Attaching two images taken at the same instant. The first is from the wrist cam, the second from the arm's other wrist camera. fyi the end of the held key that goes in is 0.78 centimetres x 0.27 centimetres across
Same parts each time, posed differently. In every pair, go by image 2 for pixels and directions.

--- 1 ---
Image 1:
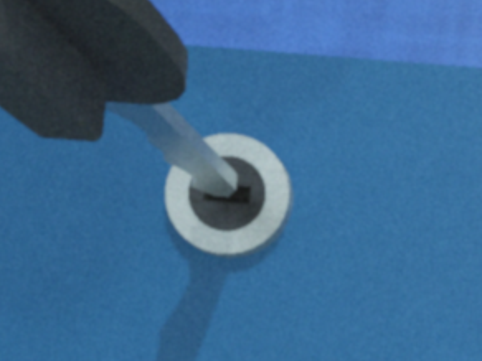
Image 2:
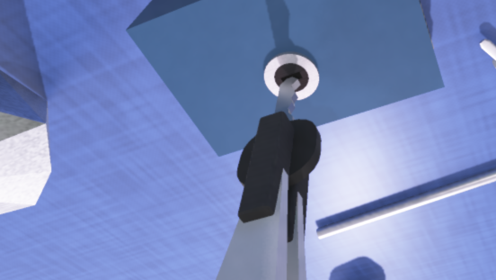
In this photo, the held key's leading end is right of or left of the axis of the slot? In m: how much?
0.0000 m
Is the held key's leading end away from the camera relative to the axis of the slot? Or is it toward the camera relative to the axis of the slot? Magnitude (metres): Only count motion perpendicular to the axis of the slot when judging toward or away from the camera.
0.0000 m
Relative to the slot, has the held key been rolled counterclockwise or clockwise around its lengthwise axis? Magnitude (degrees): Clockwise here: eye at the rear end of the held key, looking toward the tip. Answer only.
0°
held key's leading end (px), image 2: (291, 80)
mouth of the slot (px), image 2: (291, 78)

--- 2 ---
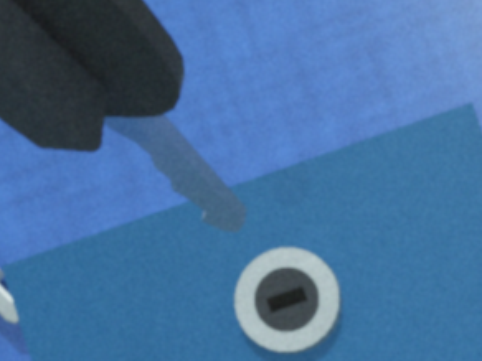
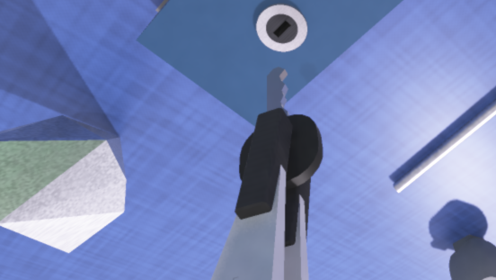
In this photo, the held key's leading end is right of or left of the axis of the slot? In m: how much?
right, 0.0011 m
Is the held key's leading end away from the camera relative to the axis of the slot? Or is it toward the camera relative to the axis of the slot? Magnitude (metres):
away, 0.0051 m
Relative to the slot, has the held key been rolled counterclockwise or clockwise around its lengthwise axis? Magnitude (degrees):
clockwise, 23°
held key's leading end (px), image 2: (277, 70)
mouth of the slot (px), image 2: (281, 29)

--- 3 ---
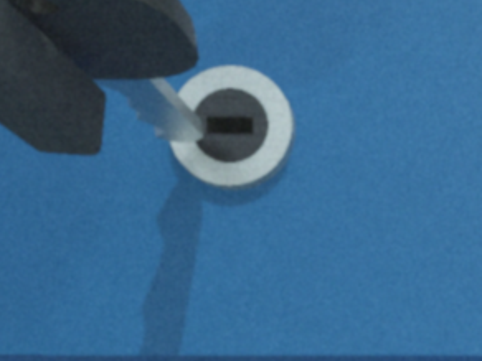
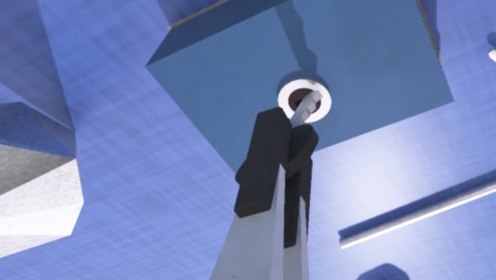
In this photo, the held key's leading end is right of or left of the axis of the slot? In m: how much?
right, 0.0043 m
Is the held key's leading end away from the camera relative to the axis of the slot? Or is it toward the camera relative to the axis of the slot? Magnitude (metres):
toward, 0.0062 m
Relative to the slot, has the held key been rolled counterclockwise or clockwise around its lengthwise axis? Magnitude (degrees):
counterclockwise, 5°
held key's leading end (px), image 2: (316, 93)
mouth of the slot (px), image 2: (304, 101)

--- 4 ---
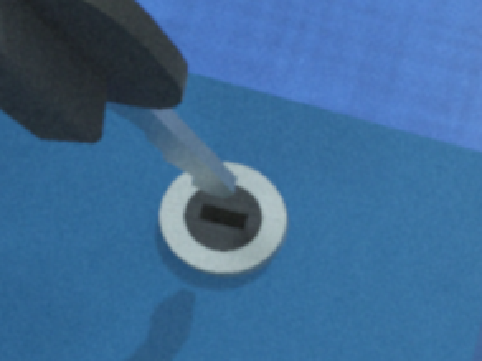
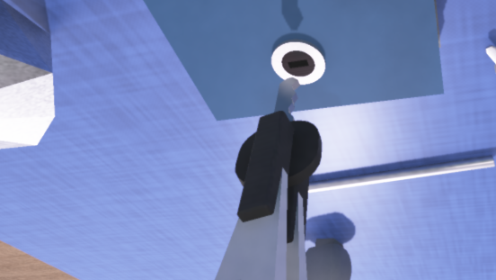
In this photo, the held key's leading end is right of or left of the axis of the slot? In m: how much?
left, 0.0013 m
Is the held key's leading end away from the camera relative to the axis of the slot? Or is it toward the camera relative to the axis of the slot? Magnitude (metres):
away, 0.0020 m
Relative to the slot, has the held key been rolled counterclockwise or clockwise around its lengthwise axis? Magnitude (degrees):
counterclockwise, 1°
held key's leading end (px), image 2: (291, 80)
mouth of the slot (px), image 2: (298, 64)
